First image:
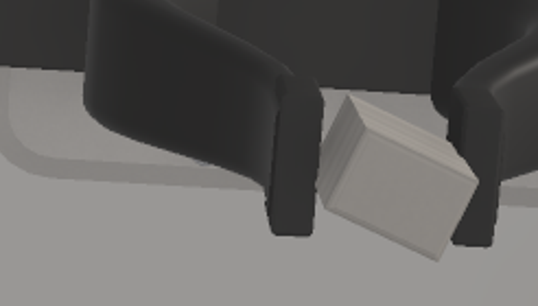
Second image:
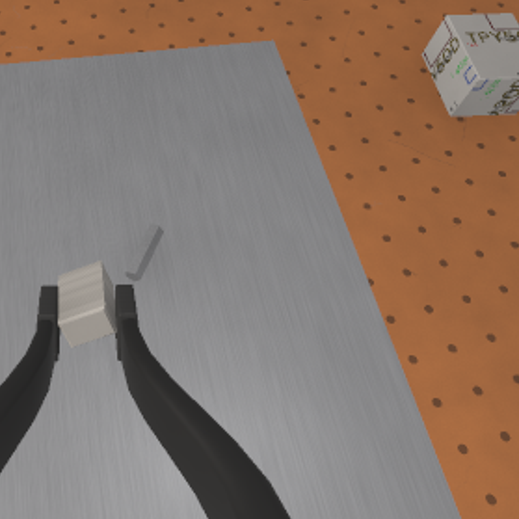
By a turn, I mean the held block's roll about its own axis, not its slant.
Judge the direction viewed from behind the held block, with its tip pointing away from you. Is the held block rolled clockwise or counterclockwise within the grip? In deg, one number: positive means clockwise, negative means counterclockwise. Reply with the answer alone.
-22
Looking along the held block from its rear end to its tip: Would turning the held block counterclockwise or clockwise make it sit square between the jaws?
clockwise
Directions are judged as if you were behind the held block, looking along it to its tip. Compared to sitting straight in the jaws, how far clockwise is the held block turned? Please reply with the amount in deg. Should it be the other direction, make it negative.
-22
